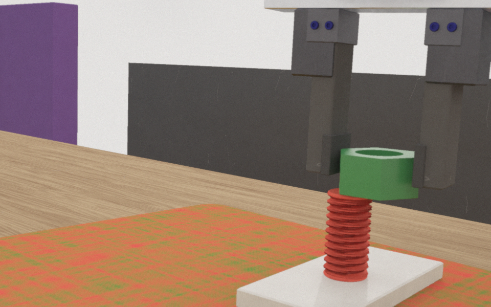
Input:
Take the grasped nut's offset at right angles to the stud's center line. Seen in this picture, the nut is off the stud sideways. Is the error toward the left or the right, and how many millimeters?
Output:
Toward the right, 13.6 mm
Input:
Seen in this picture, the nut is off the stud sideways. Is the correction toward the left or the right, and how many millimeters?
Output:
Toward the left, 13.6 mm
